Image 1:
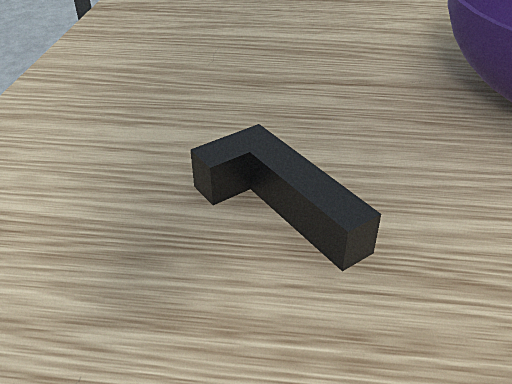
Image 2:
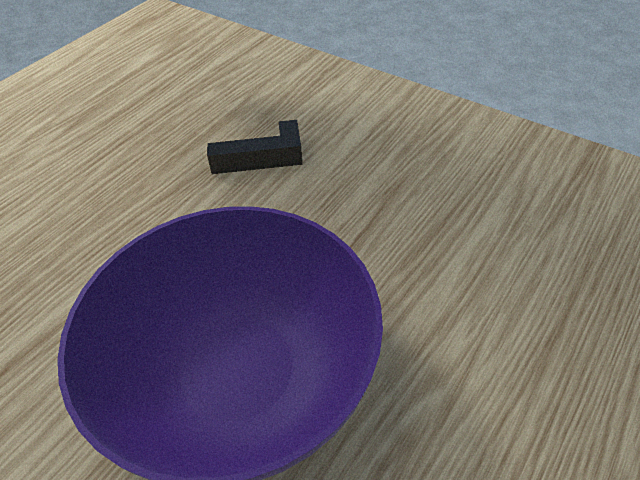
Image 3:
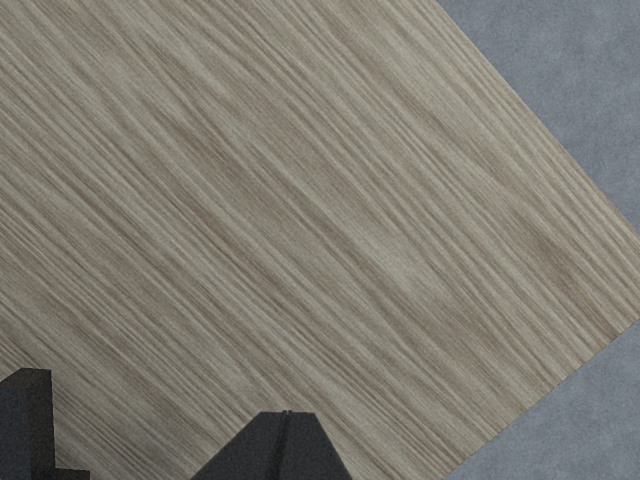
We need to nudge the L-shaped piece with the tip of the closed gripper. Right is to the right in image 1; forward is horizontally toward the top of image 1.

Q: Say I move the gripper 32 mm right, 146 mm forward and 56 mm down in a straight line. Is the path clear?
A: Yes
